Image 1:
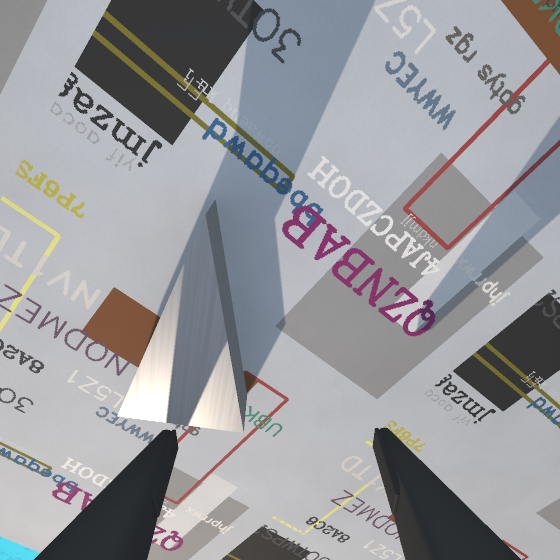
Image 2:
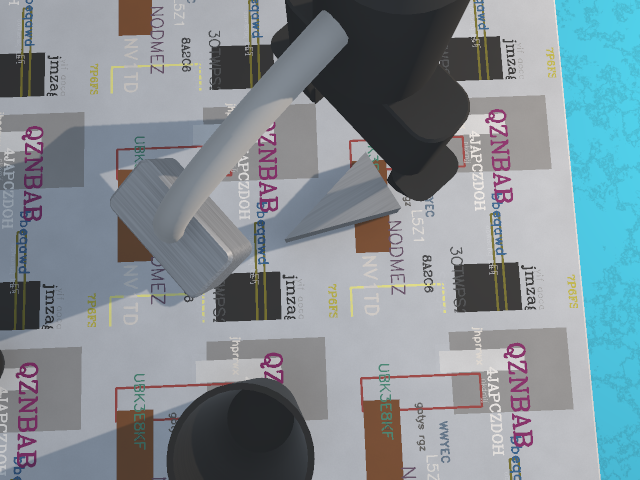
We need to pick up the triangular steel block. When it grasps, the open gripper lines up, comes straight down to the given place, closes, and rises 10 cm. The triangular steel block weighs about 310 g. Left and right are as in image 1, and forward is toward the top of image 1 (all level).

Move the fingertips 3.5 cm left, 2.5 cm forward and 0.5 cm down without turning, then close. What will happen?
It's held firmly, and lifts cleanly.

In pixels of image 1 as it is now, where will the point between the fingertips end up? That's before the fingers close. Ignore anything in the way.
[178, 376]
